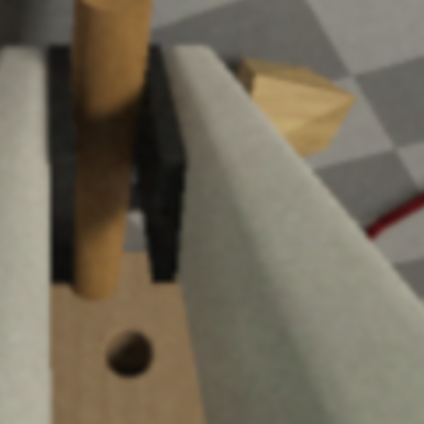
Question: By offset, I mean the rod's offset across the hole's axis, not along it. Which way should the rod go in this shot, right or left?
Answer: It should go right.
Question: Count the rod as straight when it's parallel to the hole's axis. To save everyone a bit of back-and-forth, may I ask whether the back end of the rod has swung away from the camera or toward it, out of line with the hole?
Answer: Away
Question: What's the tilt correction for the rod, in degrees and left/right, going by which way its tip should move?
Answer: 8° right
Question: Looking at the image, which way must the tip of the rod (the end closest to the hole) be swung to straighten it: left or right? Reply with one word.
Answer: right
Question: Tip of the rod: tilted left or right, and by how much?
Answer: Left by 8°
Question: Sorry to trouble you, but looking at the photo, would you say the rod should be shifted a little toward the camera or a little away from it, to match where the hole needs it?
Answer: toward
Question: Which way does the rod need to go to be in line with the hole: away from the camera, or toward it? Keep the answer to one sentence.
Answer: It needs to go toward the camera.
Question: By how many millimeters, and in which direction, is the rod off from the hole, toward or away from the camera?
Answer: 2.5 mm away from the camera
